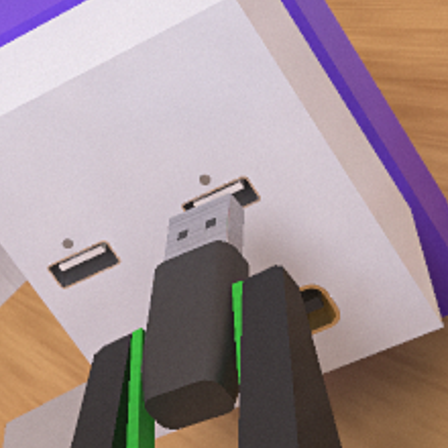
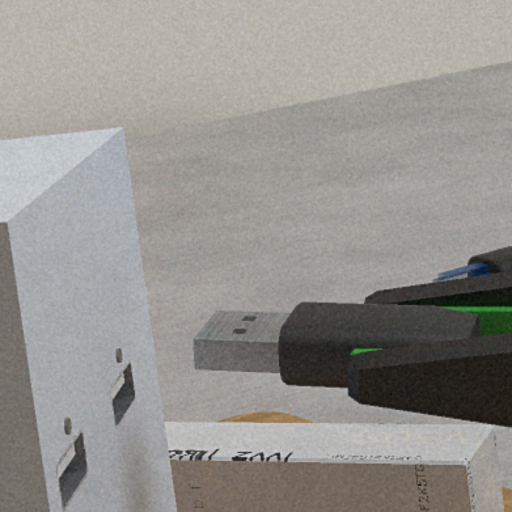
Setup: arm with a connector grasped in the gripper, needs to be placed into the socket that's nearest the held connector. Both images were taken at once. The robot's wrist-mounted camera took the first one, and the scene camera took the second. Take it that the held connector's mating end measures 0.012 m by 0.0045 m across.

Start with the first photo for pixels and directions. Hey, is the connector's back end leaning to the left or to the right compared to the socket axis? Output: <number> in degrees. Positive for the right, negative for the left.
-3

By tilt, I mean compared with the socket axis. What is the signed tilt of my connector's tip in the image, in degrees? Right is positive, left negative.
3°

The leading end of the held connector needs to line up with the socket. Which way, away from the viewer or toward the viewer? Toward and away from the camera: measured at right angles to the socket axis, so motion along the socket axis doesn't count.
Away

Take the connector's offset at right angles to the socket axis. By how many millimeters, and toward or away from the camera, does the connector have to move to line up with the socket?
6 mm away from the camera.

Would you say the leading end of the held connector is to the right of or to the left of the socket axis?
Left

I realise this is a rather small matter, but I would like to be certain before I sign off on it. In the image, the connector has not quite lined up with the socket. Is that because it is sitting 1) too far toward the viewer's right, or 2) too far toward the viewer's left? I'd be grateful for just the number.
2

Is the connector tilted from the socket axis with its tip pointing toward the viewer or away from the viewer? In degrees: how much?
Toward, 8 degrees

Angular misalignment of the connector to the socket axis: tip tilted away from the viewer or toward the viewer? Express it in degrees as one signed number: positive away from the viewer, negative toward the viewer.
-8
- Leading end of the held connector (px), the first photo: (206, 213)
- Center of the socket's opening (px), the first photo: (220, 202)
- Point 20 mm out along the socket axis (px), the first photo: (220, 275)
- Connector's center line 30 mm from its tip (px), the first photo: (193, 364)
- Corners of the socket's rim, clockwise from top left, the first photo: (182, 205), (244, 176), (259, 199), (197, 227)
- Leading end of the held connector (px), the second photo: (205, 339)
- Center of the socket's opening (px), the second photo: (123, 393)
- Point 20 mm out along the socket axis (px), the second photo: (266, 382)
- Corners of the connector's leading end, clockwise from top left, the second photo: (215, 309), (217, 340), (194, 370), (192, 337)
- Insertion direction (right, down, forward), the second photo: [-0.98, 0.11, 0.19]
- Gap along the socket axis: 12 mm
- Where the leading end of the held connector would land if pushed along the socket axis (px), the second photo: (118, 346)
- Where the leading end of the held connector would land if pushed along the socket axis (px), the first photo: (207, 172)
